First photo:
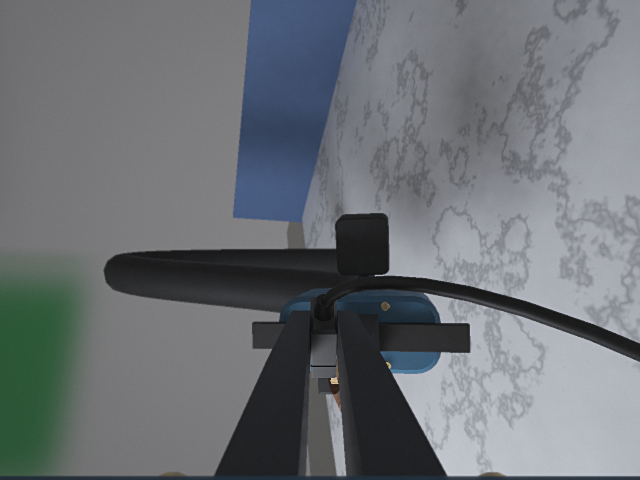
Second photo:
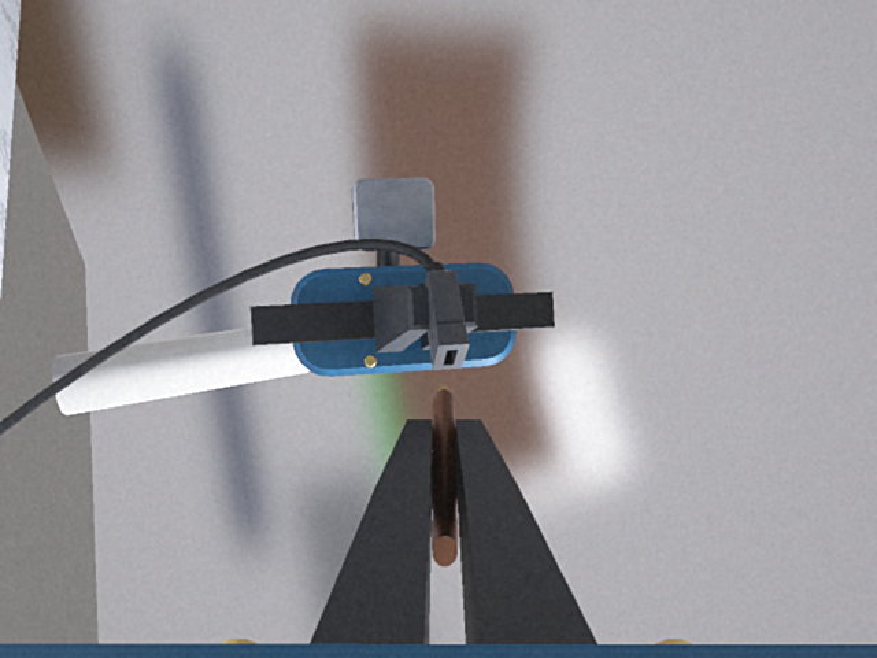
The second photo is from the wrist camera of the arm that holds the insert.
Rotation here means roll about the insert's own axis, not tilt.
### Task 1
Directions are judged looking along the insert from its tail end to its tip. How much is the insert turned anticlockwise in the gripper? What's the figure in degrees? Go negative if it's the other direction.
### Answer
0
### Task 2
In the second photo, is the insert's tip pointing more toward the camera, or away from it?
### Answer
Away
